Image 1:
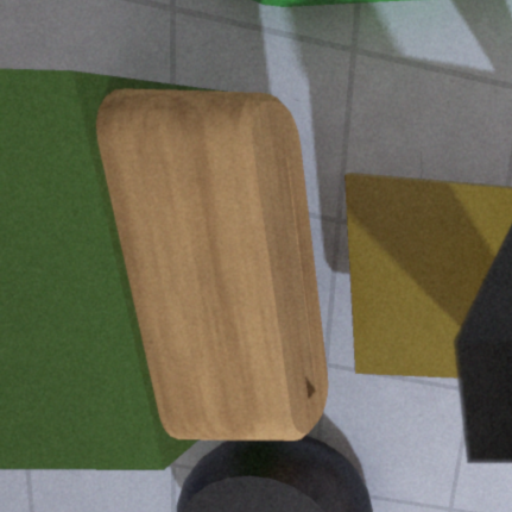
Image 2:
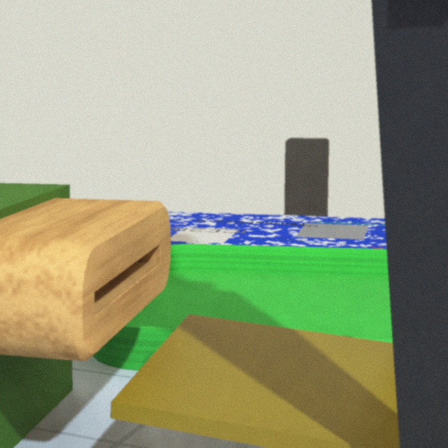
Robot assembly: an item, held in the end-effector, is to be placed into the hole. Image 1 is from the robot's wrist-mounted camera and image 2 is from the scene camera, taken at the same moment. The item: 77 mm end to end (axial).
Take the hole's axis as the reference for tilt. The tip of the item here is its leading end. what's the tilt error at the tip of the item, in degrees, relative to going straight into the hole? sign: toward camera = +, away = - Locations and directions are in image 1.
+4°

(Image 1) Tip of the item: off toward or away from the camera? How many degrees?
Toward, 4°

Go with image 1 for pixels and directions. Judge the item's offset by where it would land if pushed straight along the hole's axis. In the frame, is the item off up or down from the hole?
up

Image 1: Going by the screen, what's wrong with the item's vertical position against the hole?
It's high

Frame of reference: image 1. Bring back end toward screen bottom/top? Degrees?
Toward screen top, 3°

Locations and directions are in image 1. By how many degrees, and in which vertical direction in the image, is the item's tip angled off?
3° up

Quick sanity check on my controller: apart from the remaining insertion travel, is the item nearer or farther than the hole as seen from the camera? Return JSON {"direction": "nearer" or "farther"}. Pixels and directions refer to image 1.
{"direction": "farther"}

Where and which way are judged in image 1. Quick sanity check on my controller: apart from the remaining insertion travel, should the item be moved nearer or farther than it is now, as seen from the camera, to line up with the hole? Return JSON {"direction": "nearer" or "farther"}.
{"direction": "nearer"}
